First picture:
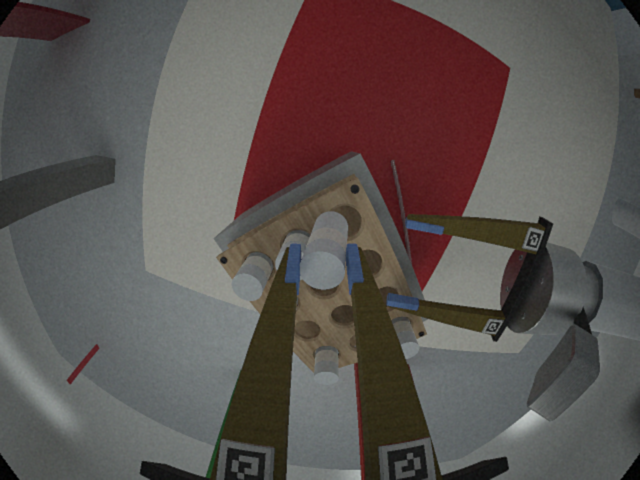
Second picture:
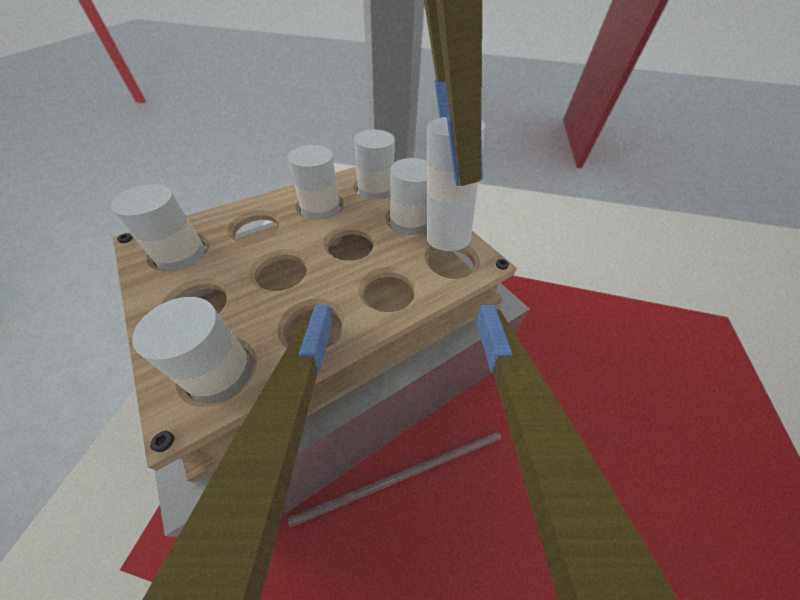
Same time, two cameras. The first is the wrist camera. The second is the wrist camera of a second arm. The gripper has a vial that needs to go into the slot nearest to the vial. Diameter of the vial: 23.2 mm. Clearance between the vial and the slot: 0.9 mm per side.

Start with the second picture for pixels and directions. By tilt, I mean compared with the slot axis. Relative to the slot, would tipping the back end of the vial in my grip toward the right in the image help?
Yes
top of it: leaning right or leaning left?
left
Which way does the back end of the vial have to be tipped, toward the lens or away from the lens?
Toward the lens
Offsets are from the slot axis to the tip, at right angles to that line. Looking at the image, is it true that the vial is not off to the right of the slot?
Yes
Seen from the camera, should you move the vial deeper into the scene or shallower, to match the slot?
Shallower
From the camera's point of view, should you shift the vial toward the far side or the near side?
The near side
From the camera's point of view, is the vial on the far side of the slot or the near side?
The far side
